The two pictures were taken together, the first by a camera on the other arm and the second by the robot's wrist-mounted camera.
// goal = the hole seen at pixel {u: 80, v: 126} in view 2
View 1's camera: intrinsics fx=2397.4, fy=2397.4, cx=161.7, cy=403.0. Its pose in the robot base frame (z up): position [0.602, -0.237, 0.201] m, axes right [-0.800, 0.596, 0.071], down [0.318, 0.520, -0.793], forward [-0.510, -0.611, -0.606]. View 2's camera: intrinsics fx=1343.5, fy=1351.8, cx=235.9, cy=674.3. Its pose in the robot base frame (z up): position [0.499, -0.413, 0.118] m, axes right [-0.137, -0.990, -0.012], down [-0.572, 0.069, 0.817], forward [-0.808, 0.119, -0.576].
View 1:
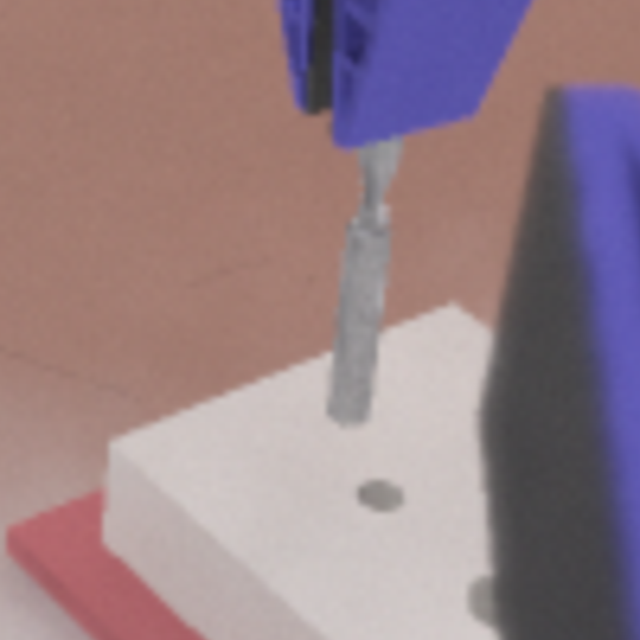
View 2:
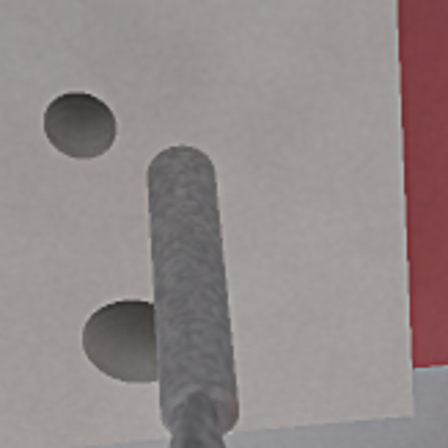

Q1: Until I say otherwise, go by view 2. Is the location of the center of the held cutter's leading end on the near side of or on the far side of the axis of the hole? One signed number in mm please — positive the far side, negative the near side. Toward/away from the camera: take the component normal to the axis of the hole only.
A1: -1.4
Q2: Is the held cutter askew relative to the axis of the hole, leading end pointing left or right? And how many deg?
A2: 5° left
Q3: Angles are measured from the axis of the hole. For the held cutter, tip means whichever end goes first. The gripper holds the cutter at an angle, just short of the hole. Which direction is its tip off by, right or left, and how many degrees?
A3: Left, 5 degrees
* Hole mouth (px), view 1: (380, 495)
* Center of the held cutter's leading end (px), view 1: (348, 416)
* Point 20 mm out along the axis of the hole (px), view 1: (402, 361)
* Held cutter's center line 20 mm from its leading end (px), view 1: (364, 271)
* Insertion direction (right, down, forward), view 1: [-0.07, 0.79, 0.61]
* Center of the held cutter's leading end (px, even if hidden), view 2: (181, 171)
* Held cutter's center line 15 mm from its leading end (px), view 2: (191, 303)
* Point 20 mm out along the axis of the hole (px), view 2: (58, 289)
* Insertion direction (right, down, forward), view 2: [0.01, -0.82, 0.58]
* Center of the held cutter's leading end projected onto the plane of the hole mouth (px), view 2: (183, 125)
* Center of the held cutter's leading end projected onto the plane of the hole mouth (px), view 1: (342, 456)
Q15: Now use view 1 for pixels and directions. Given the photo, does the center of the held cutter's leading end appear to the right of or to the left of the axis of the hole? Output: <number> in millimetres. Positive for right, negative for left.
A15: -5.3
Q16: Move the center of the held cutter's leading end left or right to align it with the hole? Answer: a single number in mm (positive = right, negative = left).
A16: 5.3
